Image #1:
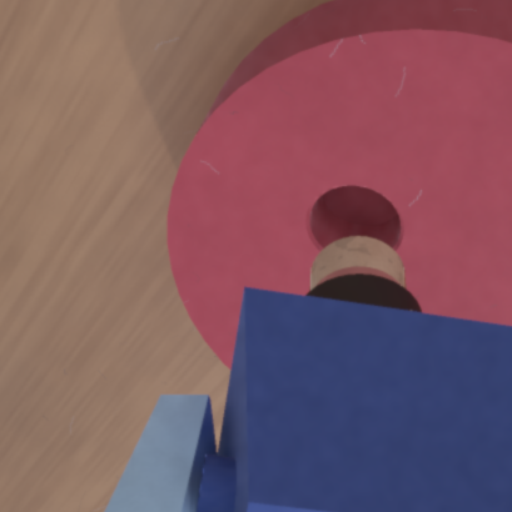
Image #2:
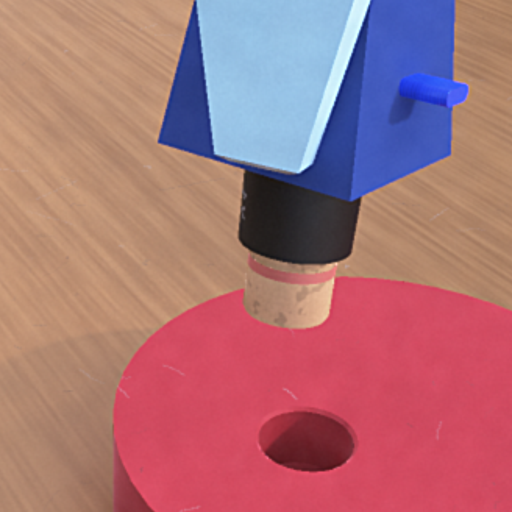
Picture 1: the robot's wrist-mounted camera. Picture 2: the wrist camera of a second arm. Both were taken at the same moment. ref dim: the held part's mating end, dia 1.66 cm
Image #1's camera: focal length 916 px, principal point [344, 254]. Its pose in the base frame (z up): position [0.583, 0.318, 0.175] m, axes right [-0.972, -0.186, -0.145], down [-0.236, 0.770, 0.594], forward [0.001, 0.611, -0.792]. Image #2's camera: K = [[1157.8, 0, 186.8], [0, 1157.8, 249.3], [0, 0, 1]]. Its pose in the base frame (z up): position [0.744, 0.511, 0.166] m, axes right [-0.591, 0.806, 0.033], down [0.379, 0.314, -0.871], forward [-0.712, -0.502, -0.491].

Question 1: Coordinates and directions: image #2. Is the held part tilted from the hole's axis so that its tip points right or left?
left
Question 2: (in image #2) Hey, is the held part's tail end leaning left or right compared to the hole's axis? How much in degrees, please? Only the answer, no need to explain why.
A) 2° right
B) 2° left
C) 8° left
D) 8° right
A
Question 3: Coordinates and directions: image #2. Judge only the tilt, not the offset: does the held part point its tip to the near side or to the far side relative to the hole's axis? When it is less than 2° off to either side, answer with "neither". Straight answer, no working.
near side
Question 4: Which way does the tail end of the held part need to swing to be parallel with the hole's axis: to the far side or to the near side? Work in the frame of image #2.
near side
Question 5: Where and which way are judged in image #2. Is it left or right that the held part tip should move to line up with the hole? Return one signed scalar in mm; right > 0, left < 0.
6.4
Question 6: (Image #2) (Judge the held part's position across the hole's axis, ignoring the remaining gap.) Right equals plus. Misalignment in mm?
-6.4 mm
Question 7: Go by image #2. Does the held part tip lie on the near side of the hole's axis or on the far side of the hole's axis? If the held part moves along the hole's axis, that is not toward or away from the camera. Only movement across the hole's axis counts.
far side
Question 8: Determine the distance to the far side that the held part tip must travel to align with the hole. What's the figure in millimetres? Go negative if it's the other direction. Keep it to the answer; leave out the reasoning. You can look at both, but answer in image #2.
-6.2
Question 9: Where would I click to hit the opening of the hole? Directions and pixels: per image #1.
[354, 226]
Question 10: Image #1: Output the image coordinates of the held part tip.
[357, 272]
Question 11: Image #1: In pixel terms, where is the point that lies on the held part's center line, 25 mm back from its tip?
[359, 371]
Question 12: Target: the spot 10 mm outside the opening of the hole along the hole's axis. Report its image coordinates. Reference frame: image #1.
[347, 255]
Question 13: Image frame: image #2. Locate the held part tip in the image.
[285, 310]
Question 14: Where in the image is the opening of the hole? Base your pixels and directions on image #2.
[306, 437]
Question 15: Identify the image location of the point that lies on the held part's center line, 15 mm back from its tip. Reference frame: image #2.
[295, 237]
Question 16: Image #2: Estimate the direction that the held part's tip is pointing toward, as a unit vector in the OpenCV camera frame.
[-0.09, 0.92, 0.37]
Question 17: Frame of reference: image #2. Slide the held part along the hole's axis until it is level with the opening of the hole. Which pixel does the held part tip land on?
[276, 415]
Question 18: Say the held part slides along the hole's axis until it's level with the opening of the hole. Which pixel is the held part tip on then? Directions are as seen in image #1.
[374, 195]
